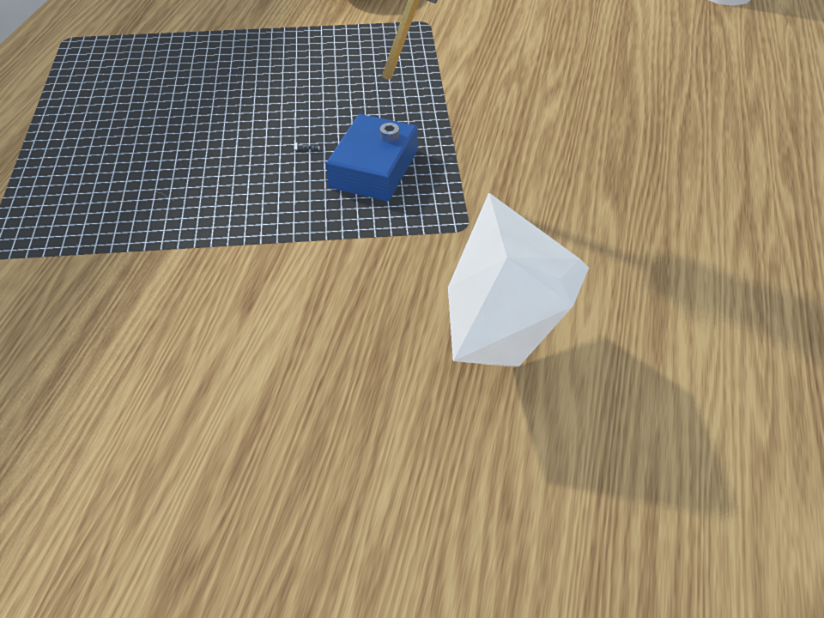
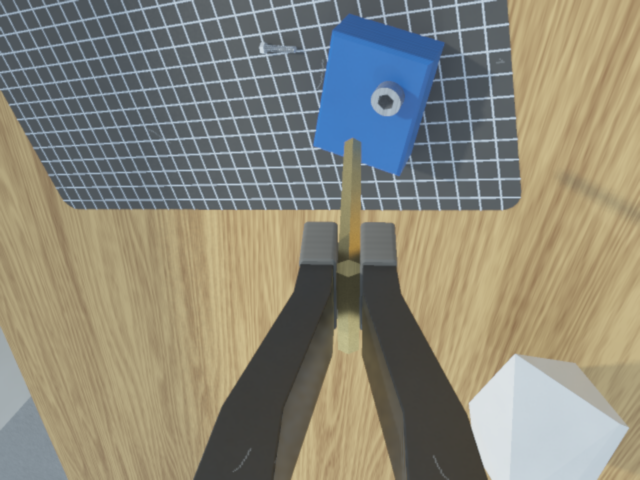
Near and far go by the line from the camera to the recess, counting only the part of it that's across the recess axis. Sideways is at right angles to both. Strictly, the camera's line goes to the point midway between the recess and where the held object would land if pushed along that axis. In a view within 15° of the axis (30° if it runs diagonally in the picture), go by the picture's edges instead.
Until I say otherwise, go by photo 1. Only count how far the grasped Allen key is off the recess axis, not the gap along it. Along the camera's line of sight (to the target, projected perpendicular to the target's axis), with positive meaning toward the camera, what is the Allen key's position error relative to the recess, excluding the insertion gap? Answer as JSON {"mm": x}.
{"mm": -0.9}
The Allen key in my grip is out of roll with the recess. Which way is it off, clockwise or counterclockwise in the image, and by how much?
Counterclockwise, by 11°.
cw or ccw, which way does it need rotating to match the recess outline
cw
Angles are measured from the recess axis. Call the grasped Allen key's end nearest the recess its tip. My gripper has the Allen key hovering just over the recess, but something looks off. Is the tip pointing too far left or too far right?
Too far left.
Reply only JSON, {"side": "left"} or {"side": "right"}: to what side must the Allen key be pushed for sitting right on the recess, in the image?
{"side": "right"}
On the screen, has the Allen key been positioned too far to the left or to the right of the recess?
It has been positioned too far to the left.
